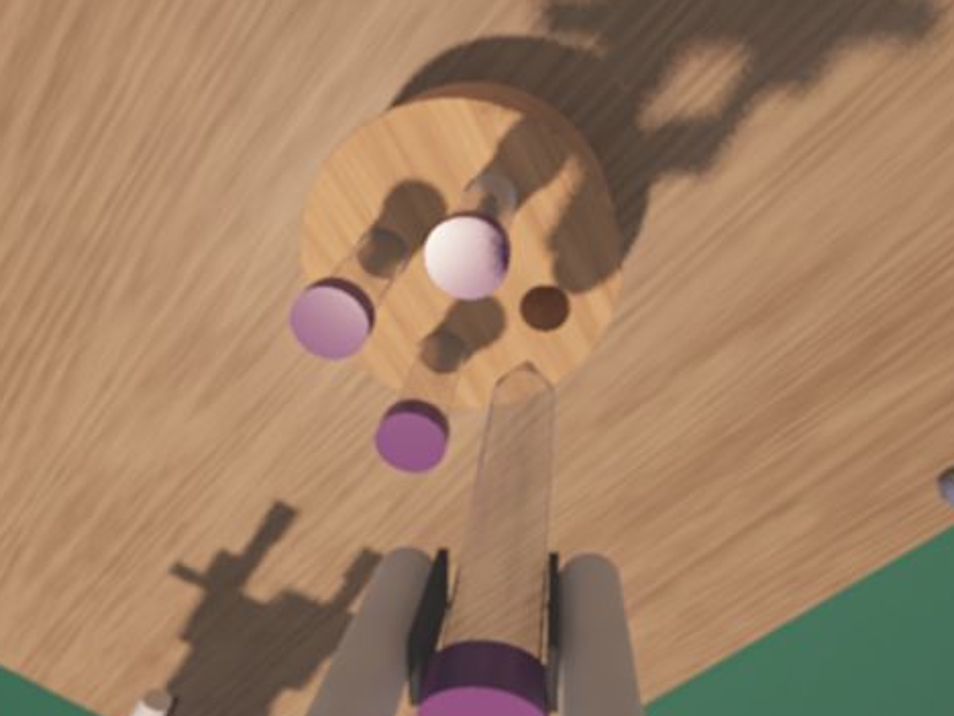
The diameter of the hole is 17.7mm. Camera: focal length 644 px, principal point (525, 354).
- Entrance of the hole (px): (545, 308)
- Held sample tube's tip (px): (527, 366)
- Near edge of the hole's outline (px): (547, 284)
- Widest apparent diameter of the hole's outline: 52 px
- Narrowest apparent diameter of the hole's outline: 48 px
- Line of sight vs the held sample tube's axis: 33°
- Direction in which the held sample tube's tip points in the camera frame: [0.07, -0.52, 0.85]
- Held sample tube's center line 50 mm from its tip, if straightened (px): (516, 479)
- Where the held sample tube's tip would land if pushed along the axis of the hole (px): (533, 307)
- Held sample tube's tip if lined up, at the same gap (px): (541, 368)
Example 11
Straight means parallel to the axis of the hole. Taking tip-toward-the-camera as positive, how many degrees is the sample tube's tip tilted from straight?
4 degrees
